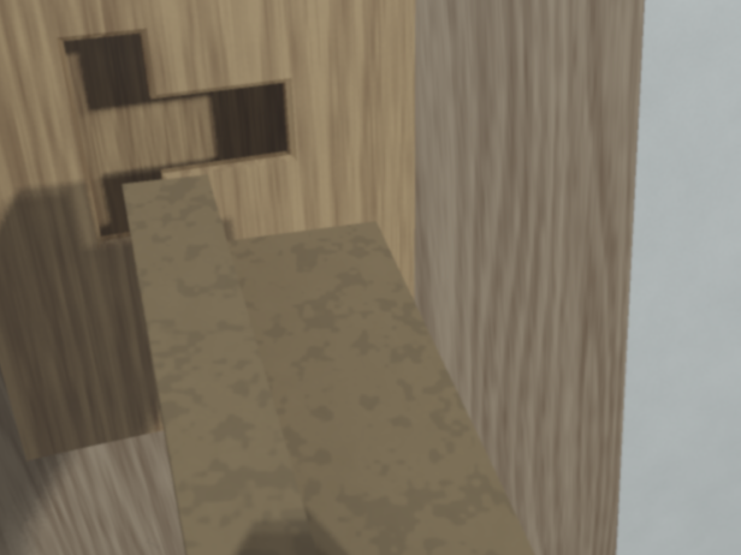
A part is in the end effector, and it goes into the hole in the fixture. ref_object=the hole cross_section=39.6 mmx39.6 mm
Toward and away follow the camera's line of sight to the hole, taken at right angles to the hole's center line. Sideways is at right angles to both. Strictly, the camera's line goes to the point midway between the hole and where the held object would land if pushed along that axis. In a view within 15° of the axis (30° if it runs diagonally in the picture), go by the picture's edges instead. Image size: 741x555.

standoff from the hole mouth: 46.7 mm
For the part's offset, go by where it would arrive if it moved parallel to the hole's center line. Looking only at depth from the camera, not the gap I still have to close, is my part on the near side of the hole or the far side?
It's on the far side.
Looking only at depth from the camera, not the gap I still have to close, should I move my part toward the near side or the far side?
Toward the near side.
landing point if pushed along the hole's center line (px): (202, 162)
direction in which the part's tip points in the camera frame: [-0.29, -0.66, 0.69]
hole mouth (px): (189, 134)
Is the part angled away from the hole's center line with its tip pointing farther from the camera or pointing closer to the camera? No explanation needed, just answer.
closer
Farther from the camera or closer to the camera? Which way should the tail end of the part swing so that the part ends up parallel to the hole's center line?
closer
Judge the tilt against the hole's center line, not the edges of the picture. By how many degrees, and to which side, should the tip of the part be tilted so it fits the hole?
7° to the left
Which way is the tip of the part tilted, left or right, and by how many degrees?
Right, 7 degrees
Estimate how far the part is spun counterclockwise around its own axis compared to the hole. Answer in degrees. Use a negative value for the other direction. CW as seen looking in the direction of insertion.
0
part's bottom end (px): (260, 271)
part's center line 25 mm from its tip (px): (293, 374)
